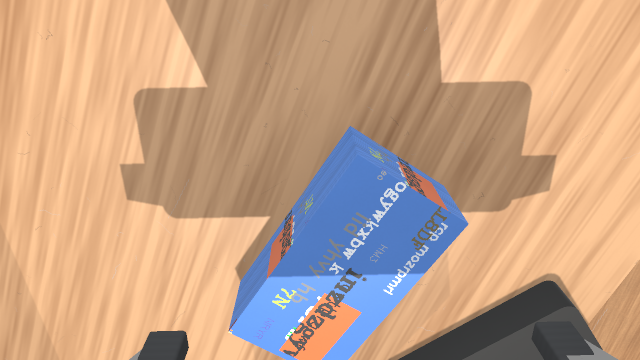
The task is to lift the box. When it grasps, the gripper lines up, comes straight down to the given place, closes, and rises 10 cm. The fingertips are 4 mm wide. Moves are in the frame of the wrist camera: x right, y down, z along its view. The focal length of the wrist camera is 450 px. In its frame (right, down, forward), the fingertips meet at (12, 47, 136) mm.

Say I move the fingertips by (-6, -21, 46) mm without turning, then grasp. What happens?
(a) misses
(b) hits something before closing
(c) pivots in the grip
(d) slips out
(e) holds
e

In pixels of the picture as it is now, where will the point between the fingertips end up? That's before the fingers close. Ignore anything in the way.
(334, 242)

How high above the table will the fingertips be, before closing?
9 mm

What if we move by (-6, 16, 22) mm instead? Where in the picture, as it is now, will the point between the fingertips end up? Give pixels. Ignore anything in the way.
(338, 357)
